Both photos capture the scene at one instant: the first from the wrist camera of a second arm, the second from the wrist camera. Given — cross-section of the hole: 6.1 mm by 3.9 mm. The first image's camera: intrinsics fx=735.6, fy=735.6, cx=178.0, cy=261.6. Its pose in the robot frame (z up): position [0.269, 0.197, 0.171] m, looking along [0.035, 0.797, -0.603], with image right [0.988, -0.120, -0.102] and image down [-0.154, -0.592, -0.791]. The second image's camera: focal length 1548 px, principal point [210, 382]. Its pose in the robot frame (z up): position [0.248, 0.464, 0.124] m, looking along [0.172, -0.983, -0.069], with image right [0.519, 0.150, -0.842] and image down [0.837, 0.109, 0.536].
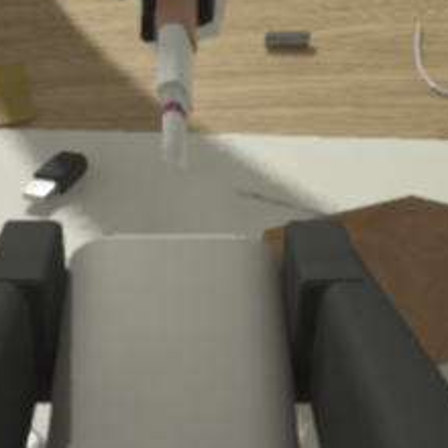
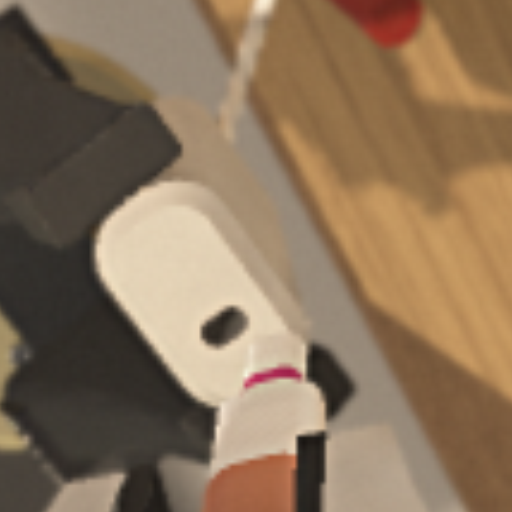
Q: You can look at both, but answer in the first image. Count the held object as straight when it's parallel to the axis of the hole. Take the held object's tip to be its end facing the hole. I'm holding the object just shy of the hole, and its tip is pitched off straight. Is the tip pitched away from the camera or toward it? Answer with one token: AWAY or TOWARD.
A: AWAY
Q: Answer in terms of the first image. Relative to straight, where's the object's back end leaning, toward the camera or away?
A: It's leaning toward the camera.
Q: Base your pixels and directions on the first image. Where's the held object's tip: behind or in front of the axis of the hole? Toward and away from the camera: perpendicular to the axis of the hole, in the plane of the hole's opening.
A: behind
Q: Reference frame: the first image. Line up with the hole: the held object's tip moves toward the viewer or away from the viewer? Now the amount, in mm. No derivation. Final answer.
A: 8.0 mm toward
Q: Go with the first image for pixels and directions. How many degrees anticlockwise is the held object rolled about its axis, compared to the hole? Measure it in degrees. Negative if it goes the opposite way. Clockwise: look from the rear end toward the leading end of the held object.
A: -18
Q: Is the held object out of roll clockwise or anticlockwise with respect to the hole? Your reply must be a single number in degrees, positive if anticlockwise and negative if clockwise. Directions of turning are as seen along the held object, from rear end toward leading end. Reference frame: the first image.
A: -18
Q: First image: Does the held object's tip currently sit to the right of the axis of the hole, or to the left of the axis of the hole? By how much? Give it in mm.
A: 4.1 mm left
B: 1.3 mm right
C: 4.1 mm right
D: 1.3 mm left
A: A
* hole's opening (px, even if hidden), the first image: [200, 265]
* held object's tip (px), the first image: [174, 167]
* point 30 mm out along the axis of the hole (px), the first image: [197, 128]
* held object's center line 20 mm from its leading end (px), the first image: [175, 86]
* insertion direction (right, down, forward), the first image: [0.00, 0.77, -0.64]
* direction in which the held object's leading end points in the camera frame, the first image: [-0.01, 0.84, -0.54]
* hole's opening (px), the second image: [224, 327]
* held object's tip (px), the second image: [277, 342]
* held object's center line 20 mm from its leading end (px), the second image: [270, 430]
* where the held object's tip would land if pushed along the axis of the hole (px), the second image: [260, 263]
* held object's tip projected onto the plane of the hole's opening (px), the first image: [173, 298]
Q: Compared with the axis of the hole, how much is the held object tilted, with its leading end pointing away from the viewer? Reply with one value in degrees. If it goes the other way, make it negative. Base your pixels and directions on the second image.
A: -4
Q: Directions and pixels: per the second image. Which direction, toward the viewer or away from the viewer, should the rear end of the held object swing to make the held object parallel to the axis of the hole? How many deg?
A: 4 deg toward
